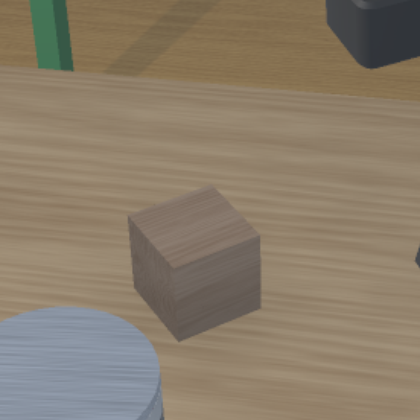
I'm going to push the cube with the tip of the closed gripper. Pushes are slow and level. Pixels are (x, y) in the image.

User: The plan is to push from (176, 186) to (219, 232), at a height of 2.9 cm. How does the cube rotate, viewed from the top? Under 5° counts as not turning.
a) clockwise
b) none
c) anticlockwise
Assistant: a
